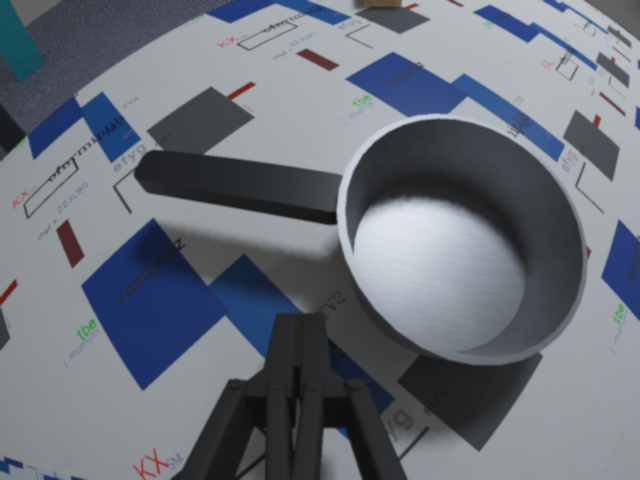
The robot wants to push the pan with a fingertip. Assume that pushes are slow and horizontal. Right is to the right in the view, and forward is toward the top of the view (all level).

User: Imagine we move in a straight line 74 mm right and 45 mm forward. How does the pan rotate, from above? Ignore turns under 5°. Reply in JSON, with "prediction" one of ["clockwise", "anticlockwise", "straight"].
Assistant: {"prediction": "straight"}

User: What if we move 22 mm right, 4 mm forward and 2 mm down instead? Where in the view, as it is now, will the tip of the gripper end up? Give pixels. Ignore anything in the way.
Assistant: (346, 324)

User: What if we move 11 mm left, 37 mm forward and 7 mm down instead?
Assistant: (282, 265)

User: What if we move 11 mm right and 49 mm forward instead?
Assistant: (324, 238)

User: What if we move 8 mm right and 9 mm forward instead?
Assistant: (317, 314)

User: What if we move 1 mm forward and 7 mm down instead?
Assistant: (302, 331)

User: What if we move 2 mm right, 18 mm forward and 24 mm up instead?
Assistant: (302, 281)
